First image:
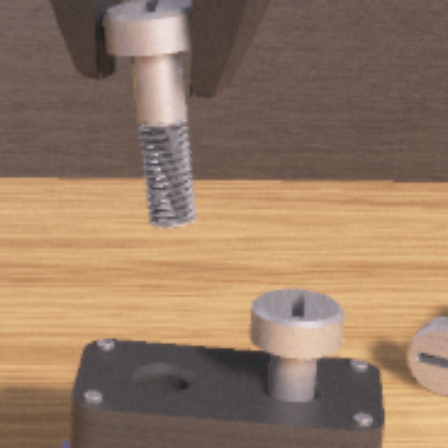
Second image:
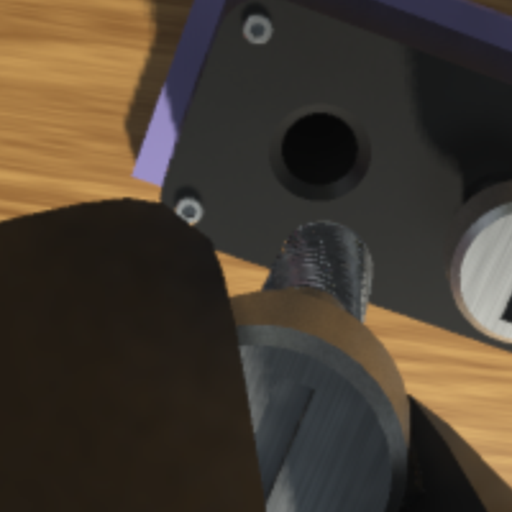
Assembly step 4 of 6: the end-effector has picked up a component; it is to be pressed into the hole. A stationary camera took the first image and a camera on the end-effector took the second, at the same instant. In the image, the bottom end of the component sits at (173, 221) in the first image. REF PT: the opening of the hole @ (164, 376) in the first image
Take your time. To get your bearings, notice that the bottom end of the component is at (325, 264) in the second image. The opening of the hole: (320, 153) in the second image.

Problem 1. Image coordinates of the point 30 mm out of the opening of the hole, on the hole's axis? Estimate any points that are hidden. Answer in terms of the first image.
(171, 265)
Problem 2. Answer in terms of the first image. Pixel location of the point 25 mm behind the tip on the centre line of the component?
(162, 121)
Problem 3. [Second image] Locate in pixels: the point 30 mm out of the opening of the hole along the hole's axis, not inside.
(327, 223)
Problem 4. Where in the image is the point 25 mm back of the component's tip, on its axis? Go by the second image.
(302, 338)
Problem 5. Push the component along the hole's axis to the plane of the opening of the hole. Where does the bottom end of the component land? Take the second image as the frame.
(315, 157)
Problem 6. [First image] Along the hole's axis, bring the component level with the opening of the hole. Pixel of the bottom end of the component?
(162, 378)
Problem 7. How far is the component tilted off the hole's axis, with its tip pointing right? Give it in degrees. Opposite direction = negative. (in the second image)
7.0
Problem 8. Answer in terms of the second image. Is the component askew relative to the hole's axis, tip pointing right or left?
Right
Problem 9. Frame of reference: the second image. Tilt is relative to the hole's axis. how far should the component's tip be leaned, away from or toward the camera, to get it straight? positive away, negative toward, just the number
-7.0°
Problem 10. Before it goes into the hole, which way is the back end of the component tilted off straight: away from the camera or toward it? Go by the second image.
The back end is tilted 7.0° toward the camera.
